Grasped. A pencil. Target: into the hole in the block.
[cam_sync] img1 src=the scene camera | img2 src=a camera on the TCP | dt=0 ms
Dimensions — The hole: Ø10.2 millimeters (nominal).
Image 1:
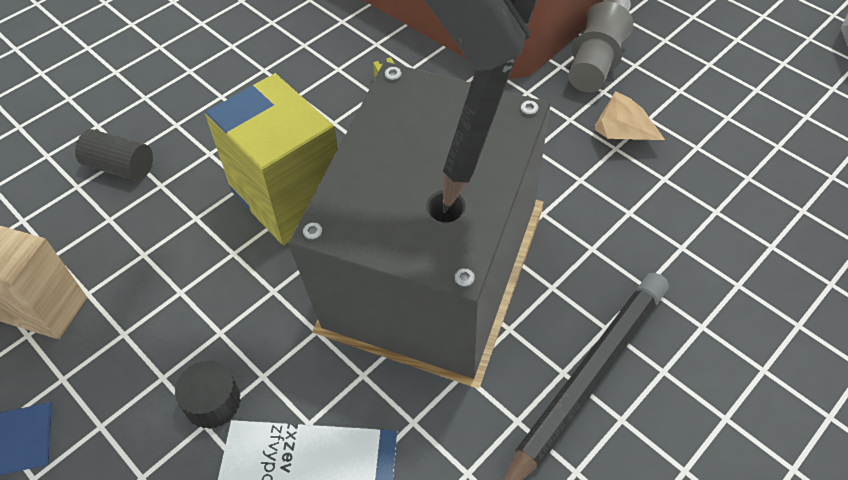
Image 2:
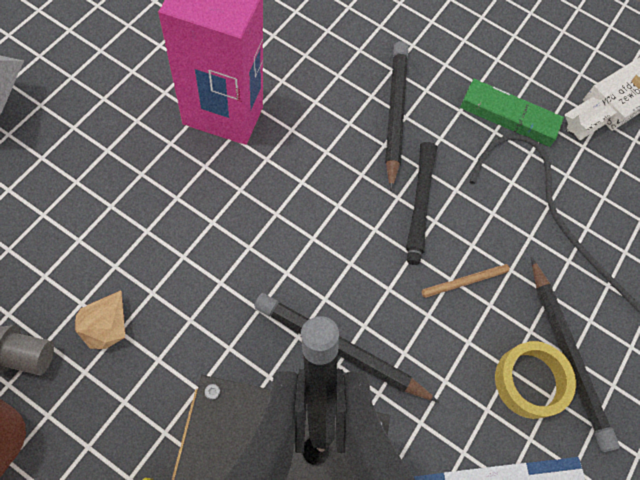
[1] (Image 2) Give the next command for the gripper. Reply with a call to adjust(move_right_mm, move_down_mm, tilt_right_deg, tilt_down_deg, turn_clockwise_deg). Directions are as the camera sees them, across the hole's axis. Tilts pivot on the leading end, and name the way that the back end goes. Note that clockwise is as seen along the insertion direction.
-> adjust(-2.1, -0.1, 11, 12, 0)
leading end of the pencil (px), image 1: [444, 211]
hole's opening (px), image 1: [445, 206]
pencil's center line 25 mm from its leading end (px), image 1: [465, 150]
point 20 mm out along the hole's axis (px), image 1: [444, 165]
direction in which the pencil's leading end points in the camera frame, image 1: [-0.20, 0.61, 0.76]
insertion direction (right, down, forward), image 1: [0.04, 0.50, 0.86]
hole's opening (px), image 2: [316, 450]
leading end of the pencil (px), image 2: [321, 450]
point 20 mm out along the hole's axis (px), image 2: [326, 447]
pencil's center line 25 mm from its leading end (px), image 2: [321, 430]
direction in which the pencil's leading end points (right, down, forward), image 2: [0.00, 0.56, 0.83]
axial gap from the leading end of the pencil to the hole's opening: 0 mm
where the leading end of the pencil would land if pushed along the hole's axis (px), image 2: [321, 450]
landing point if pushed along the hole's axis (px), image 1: [444, 212]

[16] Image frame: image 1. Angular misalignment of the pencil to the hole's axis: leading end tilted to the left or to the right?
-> left

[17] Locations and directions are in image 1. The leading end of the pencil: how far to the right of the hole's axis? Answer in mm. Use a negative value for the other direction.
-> 0

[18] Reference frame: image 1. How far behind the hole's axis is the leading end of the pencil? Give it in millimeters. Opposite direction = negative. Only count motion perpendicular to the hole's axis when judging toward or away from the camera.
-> -2

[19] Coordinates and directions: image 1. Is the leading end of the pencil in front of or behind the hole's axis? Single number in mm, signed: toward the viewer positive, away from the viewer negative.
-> 2
